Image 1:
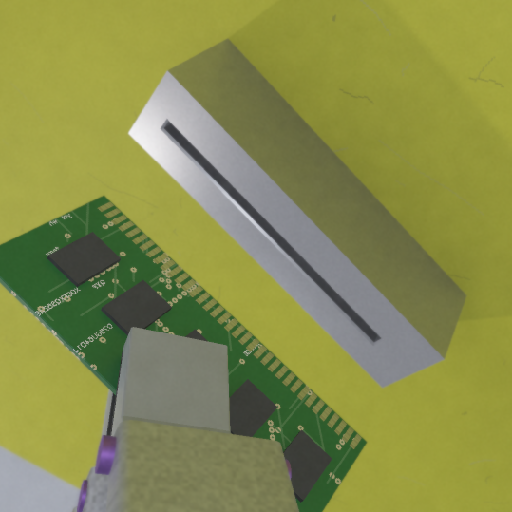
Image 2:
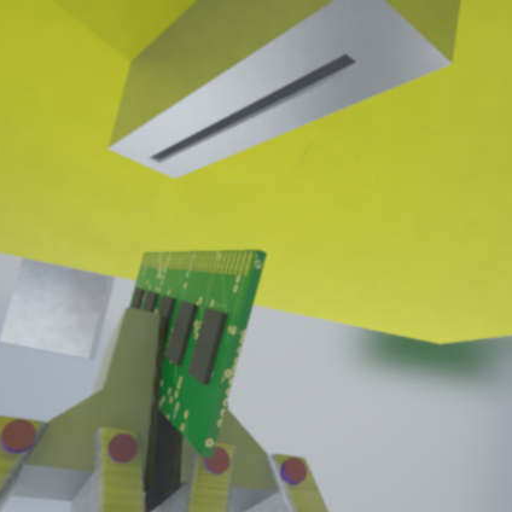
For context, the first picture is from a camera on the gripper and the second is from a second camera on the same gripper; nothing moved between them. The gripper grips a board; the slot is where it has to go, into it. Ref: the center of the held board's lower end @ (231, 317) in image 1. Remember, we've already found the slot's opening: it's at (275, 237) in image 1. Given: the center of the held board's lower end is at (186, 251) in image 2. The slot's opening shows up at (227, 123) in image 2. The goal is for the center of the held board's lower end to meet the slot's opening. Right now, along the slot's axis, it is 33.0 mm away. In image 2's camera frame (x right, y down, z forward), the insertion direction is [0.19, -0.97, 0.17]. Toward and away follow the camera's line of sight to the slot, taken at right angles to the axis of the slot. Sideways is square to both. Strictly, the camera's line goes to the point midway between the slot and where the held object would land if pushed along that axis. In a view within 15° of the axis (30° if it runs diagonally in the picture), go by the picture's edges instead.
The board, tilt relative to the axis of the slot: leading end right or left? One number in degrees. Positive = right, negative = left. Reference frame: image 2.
3
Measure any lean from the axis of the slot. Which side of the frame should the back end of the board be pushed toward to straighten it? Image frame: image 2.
Right
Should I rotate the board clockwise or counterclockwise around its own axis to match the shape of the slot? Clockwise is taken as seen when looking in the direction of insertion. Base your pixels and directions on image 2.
clockwise
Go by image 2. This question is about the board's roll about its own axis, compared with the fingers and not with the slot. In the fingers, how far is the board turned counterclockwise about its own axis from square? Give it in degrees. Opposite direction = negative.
-3
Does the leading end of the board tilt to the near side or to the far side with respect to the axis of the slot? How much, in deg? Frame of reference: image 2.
near side, 7°
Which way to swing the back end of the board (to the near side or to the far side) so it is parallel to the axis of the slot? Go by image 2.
near side
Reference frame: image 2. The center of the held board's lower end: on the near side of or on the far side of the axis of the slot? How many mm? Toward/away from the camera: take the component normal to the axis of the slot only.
near side, 5.1 mm
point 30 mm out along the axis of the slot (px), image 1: (215, 307)
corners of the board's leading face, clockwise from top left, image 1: (109, 199), (361, 436), (357, 439), (108, 204)
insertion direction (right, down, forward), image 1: [0.43, -0.58, 0.69]
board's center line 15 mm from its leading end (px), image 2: (167, 321)
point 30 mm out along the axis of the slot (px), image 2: (200, 246)
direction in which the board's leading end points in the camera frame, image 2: [0.26, -0.96, 0.05]
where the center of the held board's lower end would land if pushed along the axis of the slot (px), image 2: (218, 109)
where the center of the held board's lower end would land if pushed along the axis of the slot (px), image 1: (295, 237)
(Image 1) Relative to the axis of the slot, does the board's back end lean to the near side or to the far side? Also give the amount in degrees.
0°
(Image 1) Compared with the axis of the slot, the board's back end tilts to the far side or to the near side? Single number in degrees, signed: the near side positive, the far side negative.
0
